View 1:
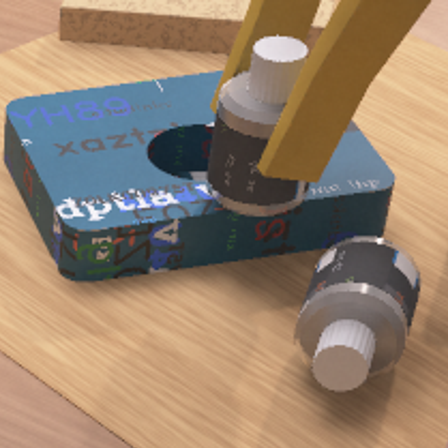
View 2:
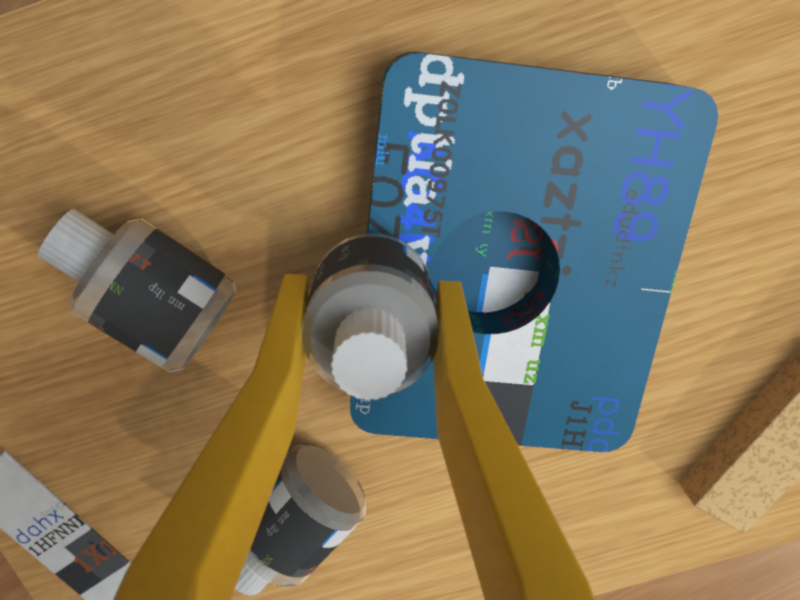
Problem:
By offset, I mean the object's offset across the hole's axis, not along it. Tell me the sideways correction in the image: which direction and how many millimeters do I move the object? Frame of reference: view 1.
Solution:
Left, 17 mm
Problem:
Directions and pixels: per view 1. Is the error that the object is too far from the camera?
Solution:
No
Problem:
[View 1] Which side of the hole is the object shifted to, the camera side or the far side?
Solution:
The camera side, 26 mm.
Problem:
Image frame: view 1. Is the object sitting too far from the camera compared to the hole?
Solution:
No
